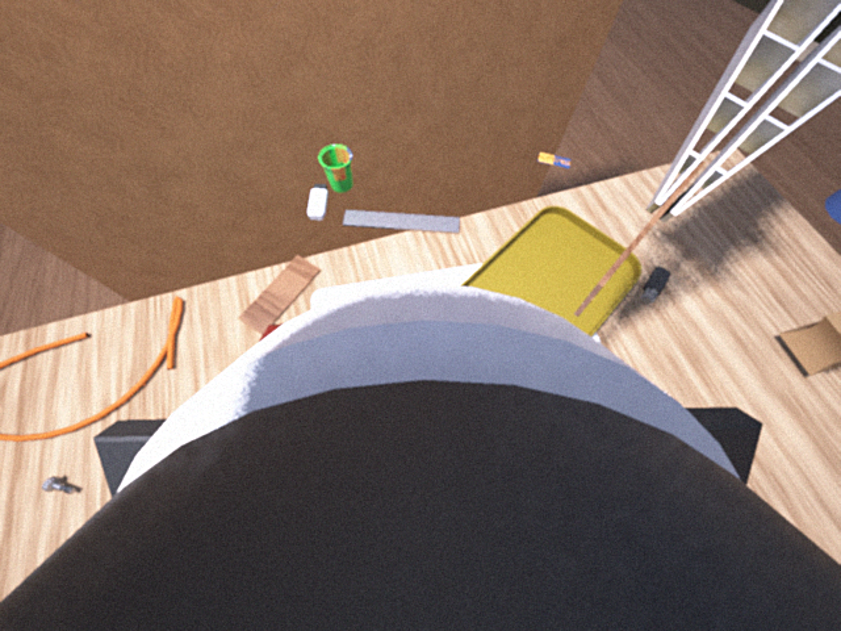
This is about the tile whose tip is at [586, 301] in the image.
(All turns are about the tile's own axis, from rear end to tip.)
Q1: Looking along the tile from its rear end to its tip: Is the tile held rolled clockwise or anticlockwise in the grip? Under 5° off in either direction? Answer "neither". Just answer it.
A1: clockwise

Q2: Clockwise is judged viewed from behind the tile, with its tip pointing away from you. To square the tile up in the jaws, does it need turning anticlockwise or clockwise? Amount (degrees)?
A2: 7° anticlockwise
